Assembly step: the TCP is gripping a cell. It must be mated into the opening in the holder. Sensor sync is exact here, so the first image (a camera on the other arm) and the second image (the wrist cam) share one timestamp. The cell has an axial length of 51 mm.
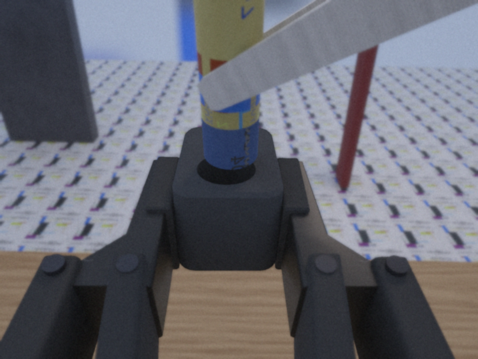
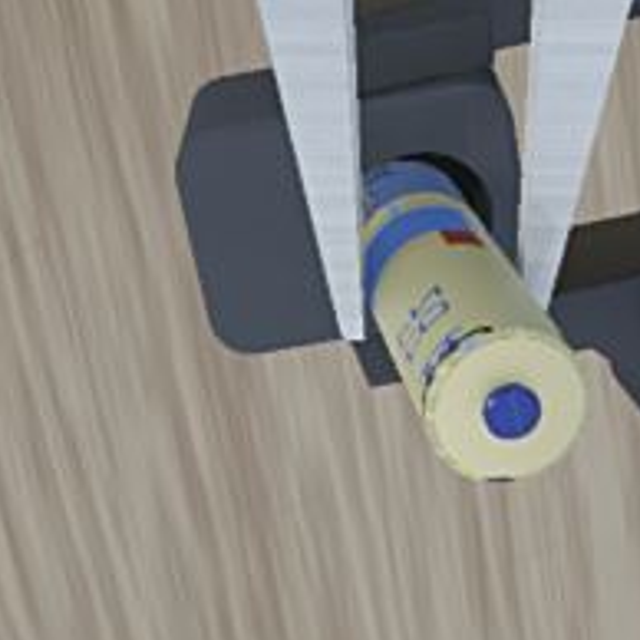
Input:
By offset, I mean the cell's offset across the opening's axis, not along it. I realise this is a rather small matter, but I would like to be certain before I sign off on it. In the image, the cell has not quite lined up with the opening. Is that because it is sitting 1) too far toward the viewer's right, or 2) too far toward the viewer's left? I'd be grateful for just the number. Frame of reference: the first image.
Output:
1

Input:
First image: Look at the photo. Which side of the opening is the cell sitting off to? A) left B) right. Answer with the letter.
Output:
B

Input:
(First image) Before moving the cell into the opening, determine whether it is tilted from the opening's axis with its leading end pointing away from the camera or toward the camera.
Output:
away

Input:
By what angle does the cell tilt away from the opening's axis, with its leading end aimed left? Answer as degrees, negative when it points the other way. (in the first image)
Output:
-1

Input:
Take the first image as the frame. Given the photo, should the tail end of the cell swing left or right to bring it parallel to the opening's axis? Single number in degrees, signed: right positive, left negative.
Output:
1

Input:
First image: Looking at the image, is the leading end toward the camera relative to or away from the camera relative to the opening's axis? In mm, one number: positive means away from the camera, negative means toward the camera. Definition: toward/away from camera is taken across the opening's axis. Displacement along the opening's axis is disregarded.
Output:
2.7

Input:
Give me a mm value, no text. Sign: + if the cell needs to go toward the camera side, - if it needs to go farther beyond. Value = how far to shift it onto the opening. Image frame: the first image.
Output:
2.7
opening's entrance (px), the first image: [226, 168]
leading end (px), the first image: [230, 153]
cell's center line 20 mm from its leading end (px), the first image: [230, 83]
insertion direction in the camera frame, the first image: [-0.02, 0.84, 0.54]
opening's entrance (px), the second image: [425, 217]
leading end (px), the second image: [401, 221]
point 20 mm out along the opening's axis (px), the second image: [437, 280]
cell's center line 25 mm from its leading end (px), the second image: [447, 301]
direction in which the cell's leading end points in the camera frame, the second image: [-0.19, -0.36, 0.91]
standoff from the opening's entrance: 2.9 mm
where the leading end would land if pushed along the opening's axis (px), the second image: [399, 212]
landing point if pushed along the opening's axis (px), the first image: [230, 163]

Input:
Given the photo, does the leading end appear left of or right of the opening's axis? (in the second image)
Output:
left

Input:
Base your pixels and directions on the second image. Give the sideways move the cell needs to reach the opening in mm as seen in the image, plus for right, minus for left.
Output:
+2.7 mm
